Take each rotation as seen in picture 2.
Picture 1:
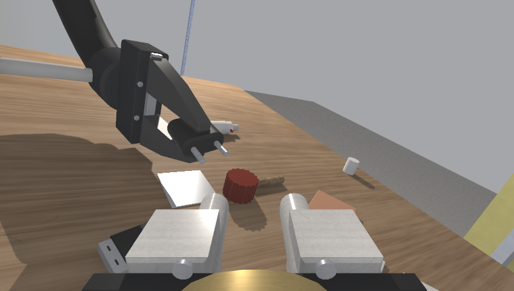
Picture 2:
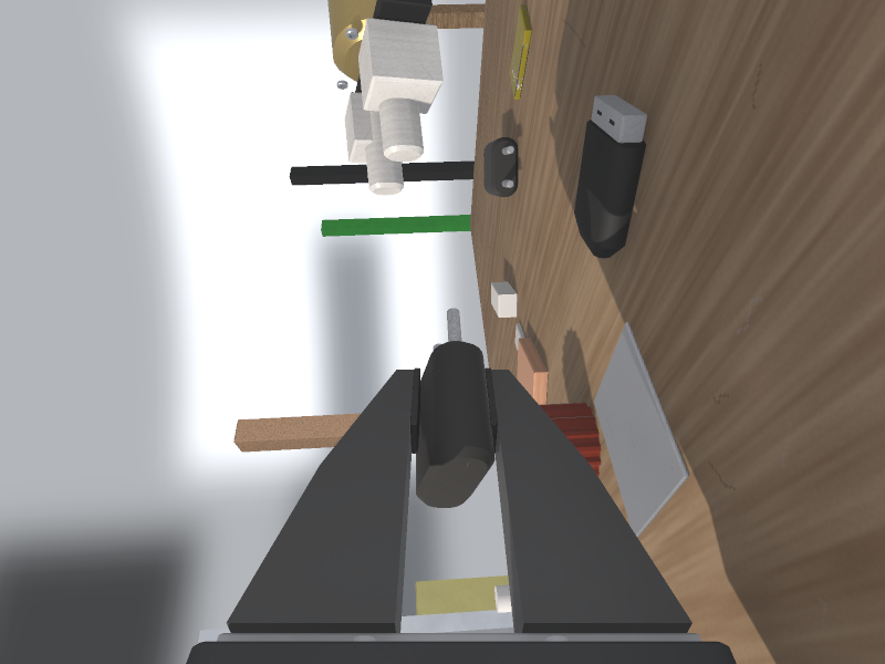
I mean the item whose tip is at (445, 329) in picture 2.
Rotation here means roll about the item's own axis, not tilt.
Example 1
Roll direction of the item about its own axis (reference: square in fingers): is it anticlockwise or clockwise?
Clockwise
